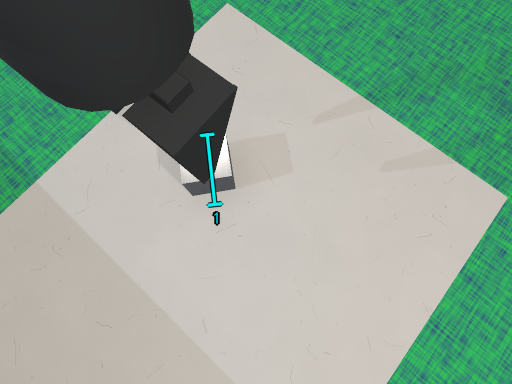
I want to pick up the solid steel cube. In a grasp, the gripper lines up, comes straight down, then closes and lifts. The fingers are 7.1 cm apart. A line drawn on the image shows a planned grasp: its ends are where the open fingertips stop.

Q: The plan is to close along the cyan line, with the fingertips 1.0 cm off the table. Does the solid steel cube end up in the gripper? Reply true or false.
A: true
